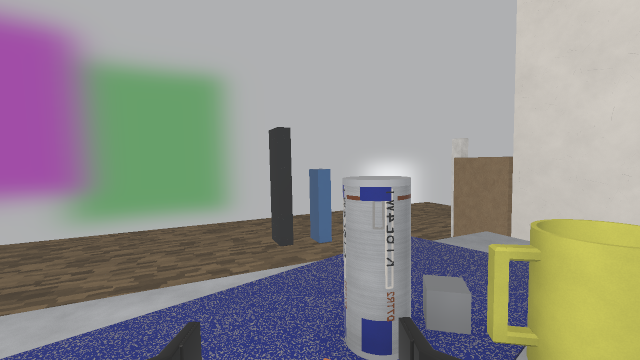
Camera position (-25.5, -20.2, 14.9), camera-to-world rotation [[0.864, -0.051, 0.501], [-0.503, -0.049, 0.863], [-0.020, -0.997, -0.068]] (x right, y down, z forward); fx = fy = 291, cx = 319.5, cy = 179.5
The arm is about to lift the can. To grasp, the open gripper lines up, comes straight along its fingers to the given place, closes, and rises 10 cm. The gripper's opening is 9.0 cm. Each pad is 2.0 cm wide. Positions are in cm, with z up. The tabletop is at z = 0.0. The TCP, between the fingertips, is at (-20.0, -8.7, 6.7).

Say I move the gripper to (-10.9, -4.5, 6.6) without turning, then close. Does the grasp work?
No.

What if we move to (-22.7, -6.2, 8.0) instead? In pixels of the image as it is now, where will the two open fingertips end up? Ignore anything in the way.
(131, 307) and (319, 303)

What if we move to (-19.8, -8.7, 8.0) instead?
(204, 313) and (401, 309)
